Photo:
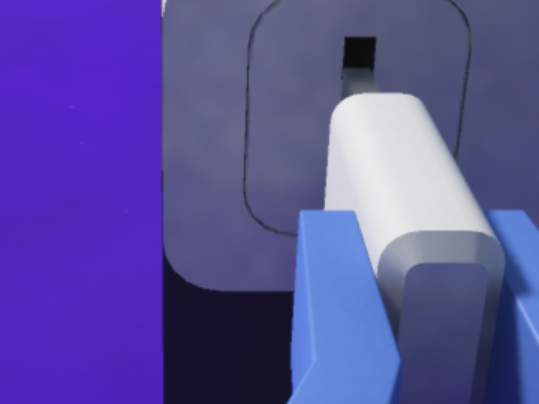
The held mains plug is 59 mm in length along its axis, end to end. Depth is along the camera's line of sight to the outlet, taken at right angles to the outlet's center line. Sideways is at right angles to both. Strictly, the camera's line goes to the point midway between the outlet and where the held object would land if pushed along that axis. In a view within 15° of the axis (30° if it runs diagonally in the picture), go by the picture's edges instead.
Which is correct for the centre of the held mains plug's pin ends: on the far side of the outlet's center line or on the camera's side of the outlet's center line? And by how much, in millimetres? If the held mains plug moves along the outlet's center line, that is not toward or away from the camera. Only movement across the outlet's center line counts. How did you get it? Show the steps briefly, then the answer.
Tip at [349, 147], outlet at [353, 120]
Gap along the axis ≈ 4.2 mm
Pushed straight in, it lands at [345, 136]
Its miss has a component of 12.2 px away from the camera
Scale that way ≈ 5.42 px/mm
Offset = 12.2 / 5.42 = 2.3 mm
Answer: far side, 2.3 mm
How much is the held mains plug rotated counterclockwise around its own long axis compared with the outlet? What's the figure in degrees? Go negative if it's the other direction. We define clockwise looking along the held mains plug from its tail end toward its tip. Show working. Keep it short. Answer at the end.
Across its tip, its midline runs from [337, 147] to [361, 147]
Matched to the outlet, that would run from [337, 147] to [361, 147]
So it's rolled about 0°
Answer: 0
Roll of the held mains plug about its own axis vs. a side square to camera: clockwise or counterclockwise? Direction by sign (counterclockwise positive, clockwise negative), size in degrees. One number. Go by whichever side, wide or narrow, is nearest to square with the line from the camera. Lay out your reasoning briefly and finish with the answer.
Across its tip, its midline runs from [337, 147] to [361, 147]
Square to the camera, that would run from [337, 151] to [361, 143]
So it's rolled about 21° clockwise
Answer: -21
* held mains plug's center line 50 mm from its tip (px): [415, 336]
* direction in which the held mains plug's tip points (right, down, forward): [0.00, -0.42, 0.91]
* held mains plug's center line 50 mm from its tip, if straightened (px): [415, 336]
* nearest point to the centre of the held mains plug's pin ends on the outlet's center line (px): [358, 131]
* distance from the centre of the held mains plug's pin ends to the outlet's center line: 3.1 mm
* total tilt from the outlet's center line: 0 degrees
